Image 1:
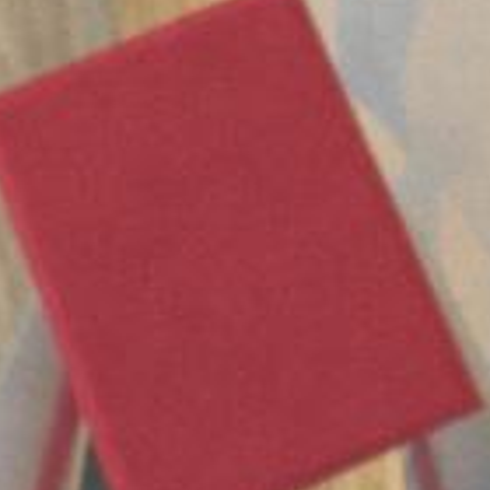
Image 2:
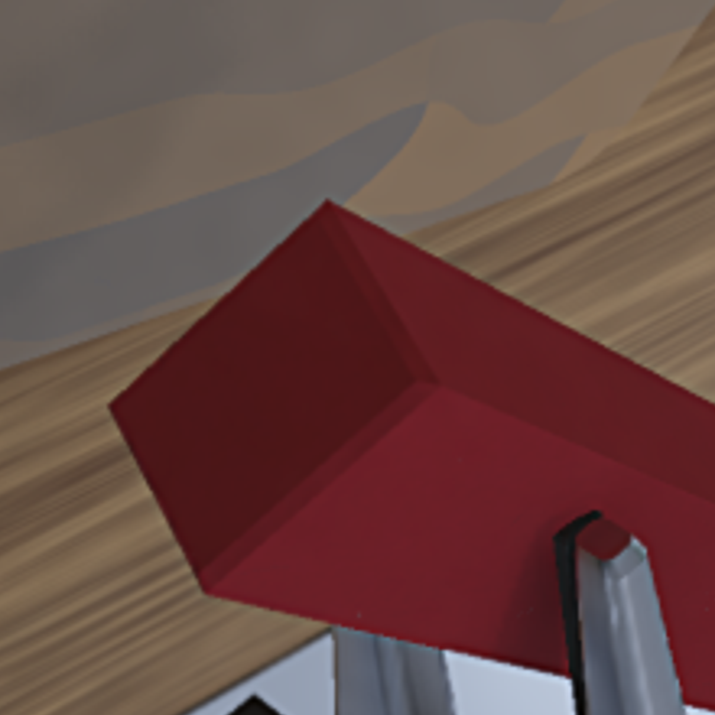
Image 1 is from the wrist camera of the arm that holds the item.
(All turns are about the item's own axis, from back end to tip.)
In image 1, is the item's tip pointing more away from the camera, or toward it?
away

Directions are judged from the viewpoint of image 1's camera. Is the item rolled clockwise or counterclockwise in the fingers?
counterclockwise

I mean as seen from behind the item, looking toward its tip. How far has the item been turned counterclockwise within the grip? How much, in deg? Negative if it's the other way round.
23.1

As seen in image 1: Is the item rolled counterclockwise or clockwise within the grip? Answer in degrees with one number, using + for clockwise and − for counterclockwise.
-23.1
